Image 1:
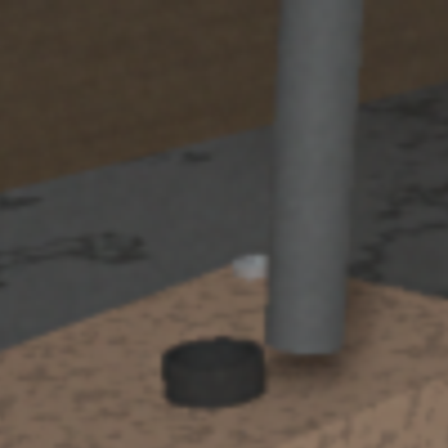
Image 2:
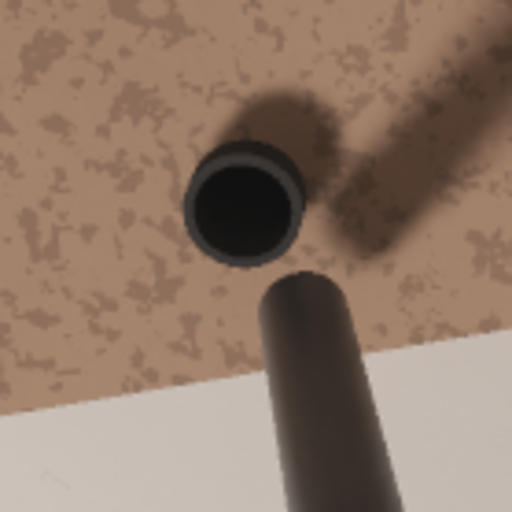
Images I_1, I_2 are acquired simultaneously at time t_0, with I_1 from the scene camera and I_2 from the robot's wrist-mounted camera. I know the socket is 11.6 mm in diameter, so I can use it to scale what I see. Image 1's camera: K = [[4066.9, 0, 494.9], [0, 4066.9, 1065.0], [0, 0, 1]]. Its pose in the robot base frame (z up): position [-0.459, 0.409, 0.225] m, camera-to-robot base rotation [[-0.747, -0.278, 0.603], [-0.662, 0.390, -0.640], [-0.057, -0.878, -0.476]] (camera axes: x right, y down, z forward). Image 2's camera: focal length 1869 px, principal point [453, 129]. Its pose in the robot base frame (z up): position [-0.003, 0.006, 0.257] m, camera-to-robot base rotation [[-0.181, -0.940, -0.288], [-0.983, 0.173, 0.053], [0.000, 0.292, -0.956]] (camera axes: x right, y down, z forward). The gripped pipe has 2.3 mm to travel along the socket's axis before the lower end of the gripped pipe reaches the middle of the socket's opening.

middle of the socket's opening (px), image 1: [212, 353]
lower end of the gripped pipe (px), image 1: [303, 344]
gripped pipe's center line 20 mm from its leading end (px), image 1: [311, 195]
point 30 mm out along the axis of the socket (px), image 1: [191, 135]
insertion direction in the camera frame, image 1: [0.06, 0.88, 0.48]
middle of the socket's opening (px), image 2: [242, 211]
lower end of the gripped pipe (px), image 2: [303, 314]
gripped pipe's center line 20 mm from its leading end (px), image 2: [318, 385]
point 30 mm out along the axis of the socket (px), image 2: [211, 310]
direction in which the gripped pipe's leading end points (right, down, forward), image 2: [-0.16, -0.29, 0.94]
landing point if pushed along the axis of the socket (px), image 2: [304, 306]
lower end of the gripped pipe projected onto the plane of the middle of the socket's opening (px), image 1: [305, 360]
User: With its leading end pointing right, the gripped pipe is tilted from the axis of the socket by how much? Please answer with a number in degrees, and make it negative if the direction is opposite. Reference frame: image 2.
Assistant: -9
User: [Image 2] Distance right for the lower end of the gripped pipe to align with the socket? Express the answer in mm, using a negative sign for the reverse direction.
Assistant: -9.9
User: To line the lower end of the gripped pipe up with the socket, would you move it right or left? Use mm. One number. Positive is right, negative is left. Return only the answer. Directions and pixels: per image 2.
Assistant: -9.9
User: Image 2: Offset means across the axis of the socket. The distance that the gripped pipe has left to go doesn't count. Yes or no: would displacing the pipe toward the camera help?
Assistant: Yes
